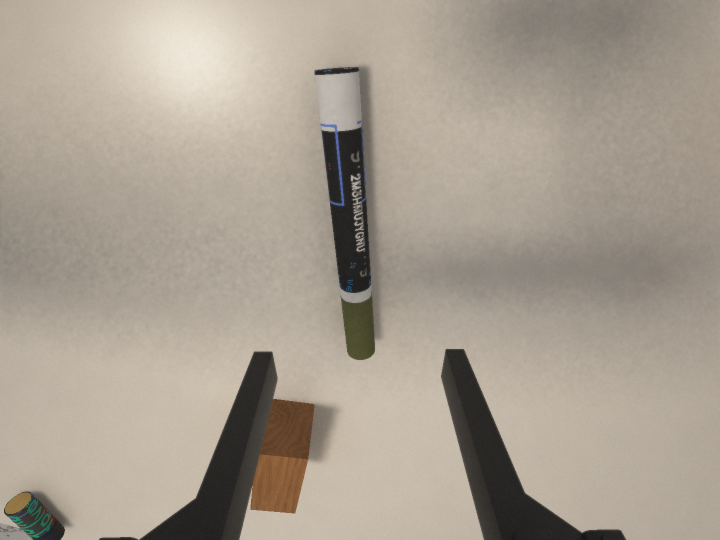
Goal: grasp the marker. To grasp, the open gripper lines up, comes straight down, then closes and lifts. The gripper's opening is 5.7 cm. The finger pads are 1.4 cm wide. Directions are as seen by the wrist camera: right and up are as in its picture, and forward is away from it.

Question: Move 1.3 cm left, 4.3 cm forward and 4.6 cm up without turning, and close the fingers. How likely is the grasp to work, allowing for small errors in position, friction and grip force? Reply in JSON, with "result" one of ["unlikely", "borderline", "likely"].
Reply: {"result": "likely"}

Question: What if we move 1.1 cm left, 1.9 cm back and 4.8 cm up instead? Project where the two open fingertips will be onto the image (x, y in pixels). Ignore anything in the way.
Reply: [218, 216] and [420, 214]

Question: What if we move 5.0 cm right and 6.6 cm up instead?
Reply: [421, 170] and [588, 168]

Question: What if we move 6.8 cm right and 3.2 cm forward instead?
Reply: [449, 345] and [581, 343]

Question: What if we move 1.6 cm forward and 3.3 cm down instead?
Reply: [285, 439] and [432, 437]
